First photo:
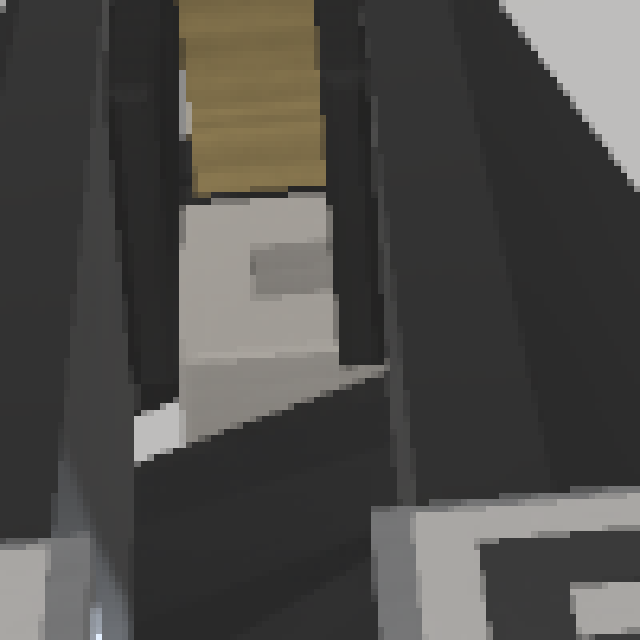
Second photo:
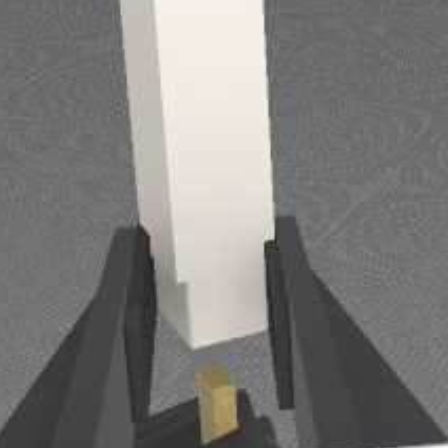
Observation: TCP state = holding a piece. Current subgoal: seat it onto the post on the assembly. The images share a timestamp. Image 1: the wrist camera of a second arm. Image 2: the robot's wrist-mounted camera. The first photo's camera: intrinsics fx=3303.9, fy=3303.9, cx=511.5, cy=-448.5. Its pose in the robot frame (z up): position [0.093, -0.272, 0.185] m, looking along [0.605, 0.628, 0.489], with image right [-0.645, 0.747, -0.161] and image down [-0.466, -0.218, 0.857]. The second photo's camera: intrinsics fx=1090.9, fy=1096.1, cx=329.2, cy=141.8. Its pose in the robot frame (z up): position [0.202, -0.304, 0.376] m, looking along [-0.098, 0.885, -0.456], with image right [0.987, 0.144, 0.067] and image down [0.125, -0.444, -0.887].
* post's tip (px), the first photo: (260, 167)
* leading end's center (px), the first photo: (318, 266)
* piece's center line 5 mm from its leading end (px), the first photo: (324, 347)
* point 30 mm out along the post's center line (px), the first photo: (299, 637)
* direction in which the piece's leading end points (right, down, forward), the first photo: [-0.03, -0.87, -0.50]
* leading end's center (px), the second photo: (212, 319)
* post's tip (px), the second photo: (215, 376)
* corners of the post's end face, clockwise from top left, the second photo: (196, 369), (218, 363), (234, 383), (212, 389)
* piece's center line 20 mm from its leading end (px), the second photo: (201, 173)
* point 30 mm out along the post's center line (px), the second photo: (199, 157)
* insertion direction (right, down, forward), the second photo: [0.03, 0.95, 0.31]
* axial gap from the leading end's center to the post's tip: 7.0 mm
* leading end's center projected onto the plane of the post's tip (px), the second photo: (215, 366)
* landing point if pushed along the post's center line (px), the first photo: (310, 149)
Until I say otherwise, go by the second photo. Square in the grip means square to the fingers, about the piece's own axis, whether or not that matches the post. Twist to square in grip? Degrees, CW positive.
+21°
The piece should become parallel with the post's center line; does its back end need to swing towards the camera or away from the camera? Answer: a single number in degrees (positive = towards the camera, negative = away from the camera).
0
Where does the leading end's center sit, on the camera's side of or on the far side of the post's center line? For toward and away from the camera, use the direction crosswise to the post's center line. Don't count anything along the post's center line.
far side
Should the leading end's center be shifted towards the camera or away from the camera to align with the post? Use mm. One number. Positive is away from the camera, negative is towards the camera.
-2.5
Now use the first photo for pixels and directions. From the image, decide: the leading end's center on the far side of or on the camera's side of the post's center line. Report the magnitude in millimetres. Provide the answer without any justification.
0.9 mm to the far side
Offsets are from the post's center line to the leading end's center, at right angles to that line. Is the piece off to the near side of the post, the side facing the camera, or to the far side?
far
